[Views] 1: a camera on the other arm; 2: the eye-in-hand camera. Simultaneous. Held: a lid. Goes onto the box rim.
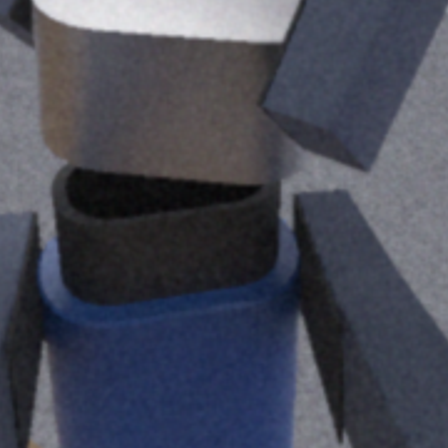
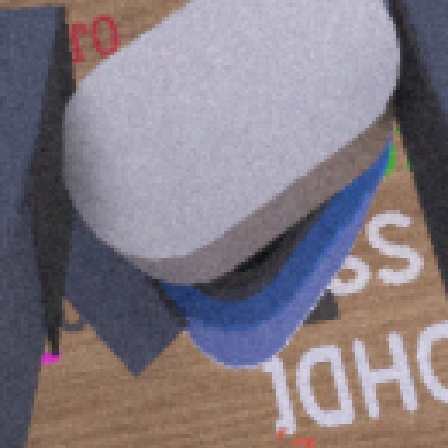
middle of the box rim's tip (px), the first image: (166, 177)
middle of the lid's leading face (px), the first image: (177, 126)
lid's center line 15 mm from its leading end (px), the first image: (180, 44)
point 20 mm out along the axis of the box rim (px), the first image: (162, 71)
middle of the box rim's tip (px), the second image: (267, 158)
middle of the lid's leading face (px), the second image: (246, 140)
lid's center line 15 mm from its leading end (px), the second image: (236, 113)
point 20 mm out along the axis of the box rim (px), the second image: (268, 126)
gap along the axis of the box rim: 11.2 mm
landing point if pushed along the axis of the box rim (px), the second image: (247, 157)
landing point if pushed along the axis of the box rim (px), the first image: (179, 184)
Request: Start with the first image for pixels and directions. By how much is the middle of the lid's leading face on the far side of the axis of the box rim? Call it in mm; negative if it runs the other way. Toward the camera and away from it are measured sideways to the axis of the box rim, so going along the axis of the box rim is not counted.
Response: -1.9
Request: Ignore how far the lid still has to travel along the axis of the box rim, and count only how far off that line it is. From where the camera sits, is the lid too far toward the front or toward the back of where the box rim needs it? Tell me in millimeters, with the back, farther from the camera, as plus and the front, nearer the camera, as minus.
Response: -1.9 mm
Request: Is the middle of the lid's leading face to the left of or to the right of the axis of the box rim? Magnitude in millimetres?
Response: 2.1 mm right
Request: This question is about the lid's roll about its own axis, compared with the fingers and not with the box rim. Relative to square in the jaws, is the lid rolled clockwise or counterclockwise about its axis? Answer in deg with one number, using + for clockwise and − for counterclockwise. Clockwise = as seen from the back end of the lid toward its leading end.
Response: -29
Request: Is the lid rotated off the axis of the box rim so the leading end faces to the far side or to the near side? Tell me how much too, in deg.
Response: 3 degrees to the far side
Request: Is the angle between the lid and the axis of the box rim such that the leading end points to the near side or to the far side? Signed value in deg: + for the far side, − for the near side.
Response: 3
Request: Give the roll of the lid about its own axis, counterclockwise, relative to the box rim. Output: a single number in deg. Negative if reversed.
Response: -16
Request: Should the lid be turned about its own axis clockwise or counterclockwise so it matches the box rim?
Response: counterclockwise
